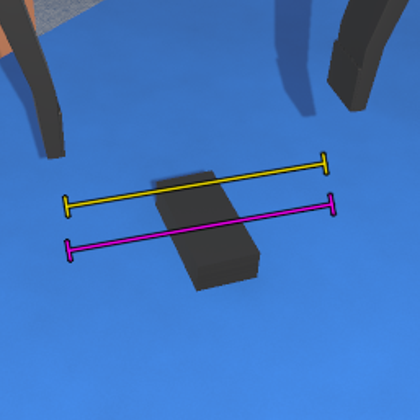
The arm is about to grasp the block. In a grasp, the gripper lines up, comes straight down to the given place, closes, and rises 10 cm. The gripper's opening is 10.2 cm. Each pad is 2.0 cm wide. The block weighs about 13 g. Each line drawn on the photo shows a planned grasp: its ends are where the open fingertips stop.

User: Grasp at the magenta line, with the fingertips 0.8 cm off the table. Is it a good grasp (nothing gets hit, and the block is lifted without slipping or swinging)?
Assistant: Yes
